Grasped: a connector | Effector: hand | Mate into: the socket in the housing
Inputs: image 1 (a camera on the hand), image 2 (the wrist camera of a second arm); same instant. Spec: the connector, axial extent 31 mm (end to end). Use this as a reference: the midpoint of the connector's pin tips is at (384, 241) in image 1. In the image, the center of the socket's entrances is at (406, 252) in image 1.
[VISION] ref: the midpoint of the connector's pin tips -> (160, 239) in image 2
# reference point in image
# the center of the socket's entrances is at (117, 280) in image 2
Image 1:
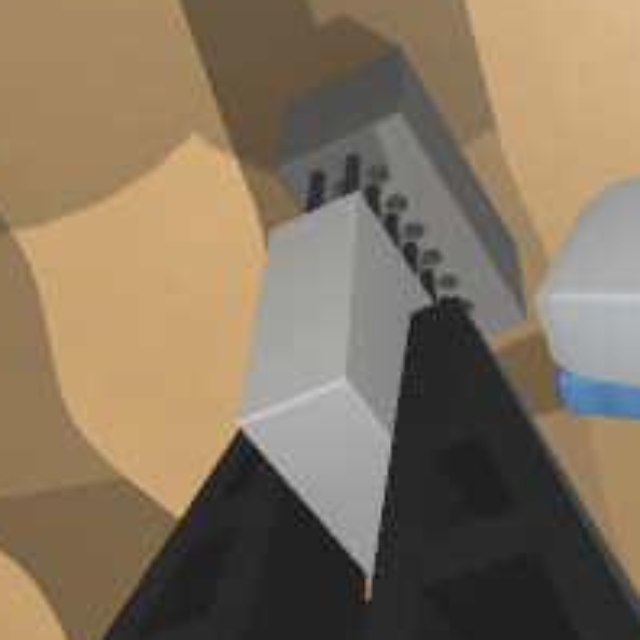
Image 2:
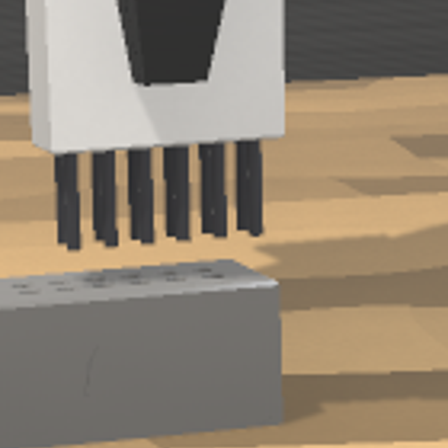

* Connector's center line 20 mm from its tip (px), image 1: (379, 396)
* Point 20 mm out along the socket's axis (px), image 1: (406, 400)
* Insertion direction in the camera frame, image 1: [0.00, -0.55, 0.84]
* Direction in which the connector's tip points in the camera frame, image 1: [0.00, -0.55, 0.84]
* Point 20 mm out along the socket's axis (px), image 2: (109, 66)
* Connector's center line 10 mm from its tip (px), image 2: (156, 133)
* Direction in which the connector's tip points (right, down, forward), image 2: [0.05, 0.98, 0.19]
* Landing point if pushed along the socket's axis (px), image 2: (161, 276)
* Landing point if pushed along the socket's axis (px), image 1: (384, 219)

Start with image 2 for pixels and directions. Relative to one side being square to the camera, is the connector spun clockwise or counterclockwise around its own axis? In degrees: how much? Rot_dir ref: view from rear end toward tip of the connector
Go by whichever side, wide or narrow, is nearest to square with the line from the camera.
16° counterclockwise

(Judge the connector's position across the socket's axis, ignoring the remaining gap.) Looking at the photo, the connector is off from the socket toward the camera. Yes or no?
No

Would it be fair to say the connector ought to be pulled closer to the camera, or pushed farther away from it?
pulled

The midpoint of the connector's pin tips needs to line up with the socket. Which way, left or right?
Left

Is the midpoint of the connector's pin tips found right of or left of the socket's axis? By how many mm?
4.2 mm right
